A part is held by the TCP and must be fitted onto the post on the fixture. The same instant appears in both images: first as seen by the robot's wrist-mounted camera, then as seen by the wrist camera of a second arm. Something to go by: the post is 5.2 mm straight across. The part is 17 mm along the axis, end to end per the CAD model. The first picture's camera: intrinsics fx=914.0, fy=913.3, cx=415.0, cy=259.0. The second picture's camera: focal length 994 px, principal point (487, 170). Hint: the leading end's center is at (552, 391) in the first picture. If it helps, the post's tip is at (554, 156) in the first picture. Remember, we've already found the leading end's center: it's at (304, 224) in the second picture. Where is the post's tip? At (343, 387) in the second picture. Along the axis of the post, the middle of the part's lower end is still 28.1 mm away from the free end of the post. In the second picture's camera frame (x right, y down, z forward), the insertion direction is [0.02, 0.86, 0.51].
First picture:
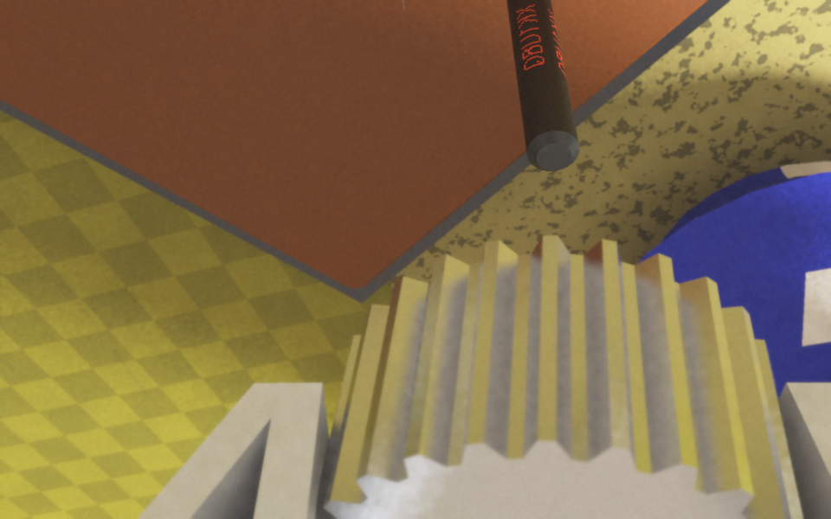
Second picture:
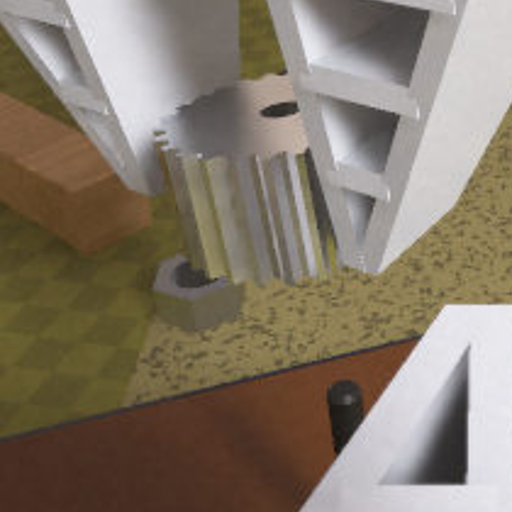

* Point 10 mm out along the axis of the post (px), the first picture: (565, 227)

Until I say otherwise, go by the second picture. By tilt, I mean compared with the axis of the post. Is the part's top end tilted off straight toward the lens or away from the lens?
Away from the lens, 7 degrees.
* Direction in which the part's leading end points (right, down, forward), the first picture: [0.12, -0.68, 0.73]
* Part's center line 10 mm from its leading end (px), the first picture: (551, 503)
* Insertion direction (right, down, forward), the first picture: [0.00, -0.72, 0.69]
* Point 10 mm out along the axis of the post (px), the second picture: (336, 335)

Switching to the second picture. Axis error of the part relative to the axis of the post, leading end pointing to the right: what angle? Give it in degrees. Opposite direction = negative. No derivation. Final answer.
3

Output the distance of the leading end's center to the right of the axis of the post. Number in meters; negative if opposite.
-0.002
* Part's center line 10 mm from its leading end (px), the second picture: (291, 156)
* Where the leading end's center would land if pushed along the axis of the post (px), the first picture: (523, 157)
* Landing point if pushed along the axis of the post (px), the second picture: (326, 381)

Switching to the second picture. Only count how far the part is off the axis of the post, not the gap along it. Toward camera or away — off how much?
2 mm away from the camera.

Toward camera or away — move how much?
2 mm toward the camera.

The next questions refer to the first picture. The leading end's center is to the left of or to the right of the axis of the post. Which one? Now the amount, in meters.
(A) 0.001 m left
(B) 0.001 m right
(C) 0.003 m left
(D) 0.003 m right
C
